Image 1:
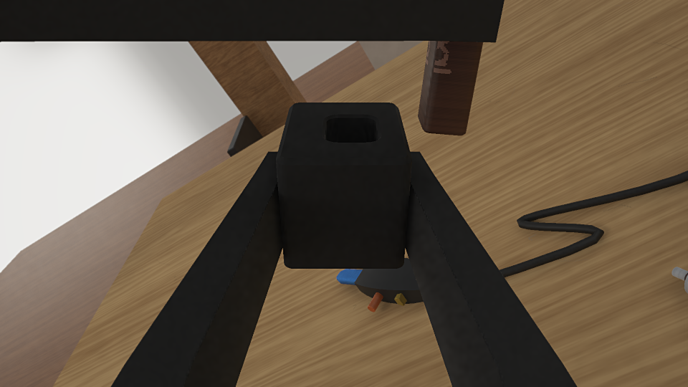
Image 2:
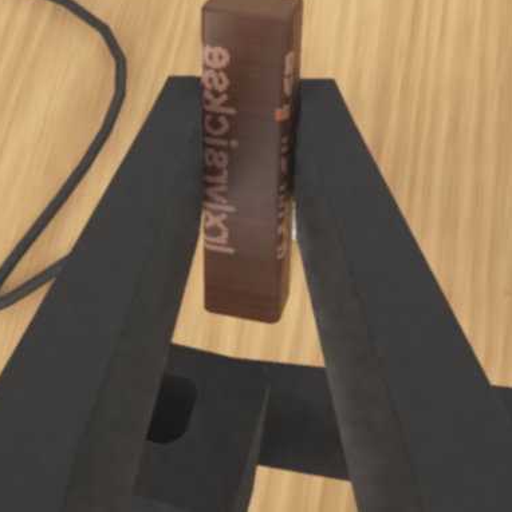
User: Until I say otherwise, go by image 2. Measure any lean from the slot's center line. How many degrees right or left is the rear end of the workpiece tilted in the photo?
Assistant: 4° left.

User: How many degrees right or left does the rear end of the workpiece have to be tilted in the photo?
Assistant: 4° right.

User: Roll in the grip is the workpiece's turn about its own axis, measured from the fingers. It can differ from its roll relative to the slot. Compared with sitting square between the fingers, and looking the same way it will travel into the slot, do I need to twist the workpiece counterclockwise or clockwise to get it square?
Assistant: counterclockwise

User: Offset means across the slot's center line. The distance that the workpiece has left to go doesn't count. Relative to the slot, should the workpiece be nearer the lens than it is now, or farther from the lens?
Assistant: Nearer

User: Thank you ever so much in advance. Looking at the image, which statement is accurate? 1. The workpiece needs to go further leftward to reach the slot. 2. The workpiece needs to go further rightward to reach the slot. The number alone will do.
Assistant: 1

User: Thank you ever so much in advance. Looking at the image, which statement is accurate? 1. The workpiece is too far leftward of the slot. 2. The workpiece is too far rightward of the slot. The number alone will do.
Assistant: 2

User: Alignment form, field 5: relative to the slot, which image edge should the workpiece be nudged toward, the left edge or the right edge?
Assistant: Left edge

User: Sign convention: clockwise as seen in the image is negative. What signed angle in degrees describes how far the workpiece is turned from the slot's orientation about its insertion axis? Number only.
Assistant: -2

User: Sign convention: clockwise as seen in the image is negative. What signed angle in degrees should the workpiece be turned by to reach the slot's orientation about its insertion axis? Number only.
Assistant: 2

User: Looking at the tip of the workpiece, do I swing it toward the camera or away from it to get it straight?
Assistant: Away
